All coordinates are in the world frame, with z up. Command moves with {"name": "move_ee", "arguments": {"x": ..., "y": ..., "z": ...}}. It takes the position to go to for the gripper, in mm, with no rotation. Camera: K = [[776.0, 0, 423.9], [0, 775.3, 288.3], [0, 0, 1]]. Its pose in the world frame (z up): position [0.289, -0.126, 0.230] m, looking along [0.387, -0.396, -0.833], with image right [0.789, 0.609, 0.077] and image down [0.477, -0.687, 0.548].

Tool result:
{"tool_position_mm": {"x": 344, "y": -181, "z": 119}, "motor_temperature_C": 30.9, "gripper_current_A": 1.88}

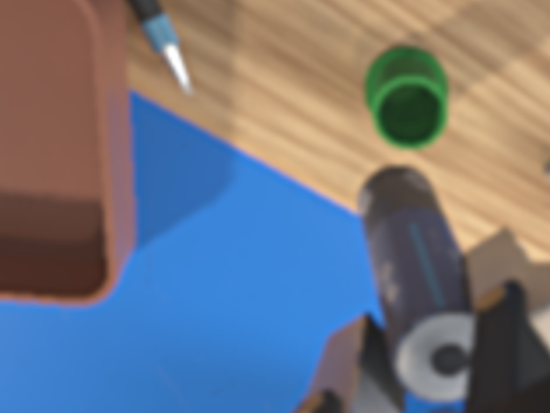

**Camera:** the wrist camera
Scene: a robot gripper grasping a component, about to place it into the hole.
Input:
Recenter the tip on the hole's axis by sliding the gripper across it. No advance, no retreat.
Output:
{"name": "move_ee", "arguments": {"x": 346, "y": -174, "z": 119}}
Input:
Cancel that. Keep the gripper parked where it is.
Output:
{"name": "move_ee", "arguments": {"x": 344, "y": -181, "z": 119}}
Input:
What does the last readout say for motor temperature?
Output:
30.9 C
